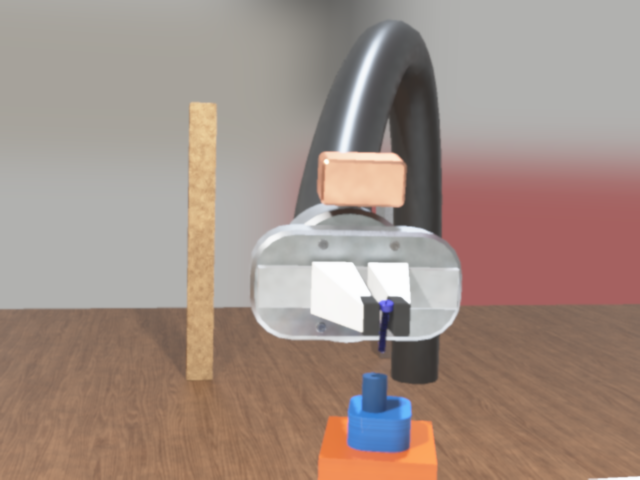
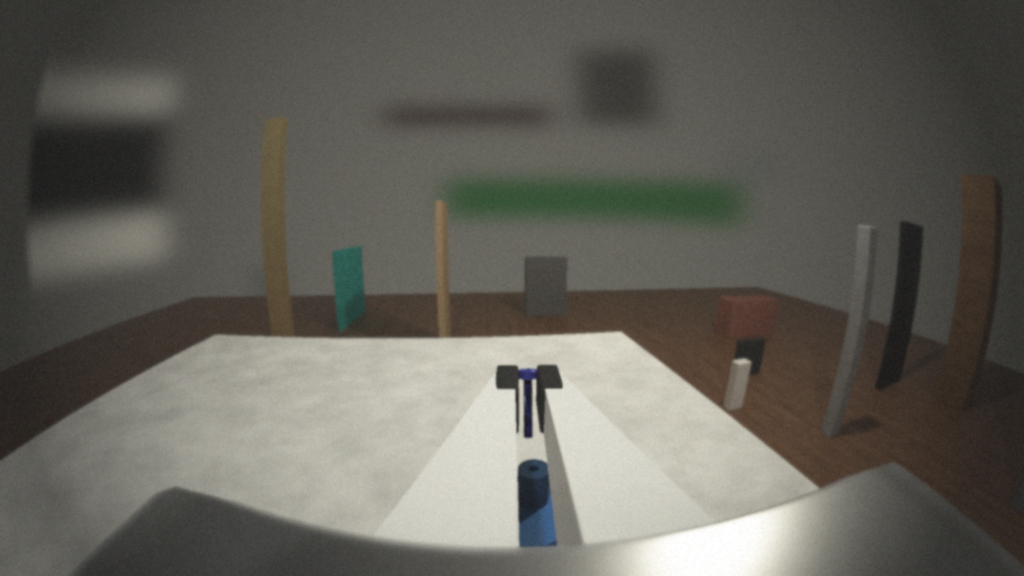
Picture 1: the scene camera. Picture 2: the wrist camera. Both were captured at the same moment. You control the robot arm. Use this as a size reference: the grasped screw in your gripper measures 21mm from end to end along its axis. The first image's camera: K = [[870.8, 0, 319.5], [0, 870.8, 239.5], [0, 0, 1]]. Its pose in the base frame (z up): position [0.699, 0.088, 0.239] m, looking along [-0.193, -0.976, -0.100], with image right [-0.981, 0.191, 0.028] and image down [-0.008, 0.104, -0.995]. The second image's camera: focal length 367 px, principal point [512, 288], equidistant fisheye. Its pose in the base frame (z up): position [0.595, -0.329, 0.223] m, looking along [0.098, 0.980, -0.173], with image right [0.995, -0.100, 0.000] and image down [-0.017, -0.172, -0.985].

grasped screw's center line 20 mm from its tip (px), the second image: [527, 371]
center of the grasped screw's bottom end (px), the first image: [381, 350]
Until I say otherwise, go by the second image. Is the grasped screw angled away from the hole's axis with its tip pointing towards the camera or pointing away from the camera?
towards
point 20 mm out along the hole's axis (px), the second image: [535, 413]
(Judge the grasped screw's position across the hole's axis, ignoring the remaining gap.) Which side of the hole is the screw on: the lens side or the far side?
the far side
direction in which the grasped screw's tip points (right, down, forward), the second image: [0.01, 1.00, -0.07]
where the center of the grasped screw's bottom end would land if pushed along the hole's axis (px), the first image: [380, 377]
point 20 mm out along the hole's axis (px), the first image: [376, 326]
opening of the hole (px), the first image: [375, 375]
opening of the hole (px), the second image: [534, 468]
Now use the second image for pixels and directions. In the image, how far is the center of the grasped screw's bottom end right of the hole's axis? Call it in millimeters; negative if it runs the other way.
-2
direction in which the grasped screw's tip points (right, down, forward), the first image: [-0.06, 0.94, 0.34]
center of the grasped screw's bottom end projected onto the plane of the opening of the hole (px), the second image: [527, 464]
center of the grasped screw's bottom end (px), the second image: [528, 437]
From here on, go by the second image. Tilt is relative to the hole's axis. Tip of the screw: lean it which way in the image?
Left
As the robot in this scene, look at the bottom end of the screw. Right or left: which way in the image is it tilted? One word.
right
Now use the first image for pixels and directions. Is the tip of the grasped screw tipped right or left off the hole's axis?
left
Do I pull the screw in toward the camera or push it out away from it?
Push it out away from the camera, 2 mm.
